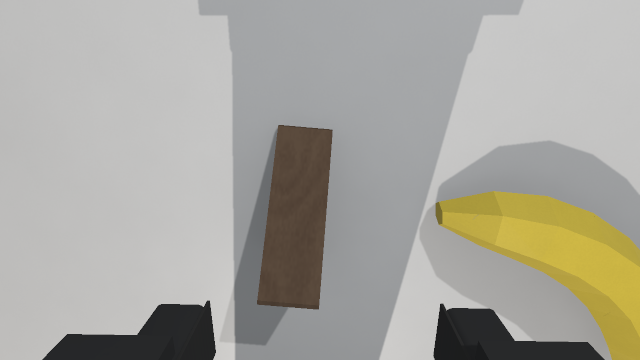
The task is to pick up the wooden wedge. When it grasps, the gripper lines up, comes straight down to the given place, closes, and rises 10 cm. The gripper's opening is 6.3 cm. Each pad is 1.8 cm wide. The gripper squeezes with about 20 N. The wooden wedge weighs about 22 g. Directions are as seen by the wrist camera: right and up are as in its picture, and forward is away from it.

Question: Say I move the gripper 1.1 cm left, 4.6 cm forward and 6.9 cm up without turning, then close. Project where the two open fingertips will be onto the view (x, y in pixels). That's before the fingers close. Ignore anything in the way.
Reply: (222, 115) and (371, 116)

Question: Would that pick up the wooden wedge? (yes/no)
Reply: no

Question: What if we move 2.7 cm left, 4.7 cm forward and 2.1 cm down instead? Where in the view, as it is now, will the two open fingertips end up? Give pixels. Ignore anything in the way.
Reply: (183, 326) and (332, 328)

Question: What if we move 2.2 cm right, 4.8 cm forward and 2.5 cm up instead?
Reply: (299, 218) and (447, 219)

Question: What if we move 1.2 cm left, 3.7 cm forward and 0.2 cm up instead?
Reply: (212, 280) and (371, 282)

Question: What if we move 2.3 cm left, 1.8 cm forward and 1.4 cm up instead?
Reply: (160, 262) and (347, 264)

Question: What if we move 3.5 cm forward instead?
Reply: (242, 287) and (404, 289)

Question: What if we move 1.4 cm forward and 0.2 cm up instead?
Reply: (227, 302) and (420, 304)
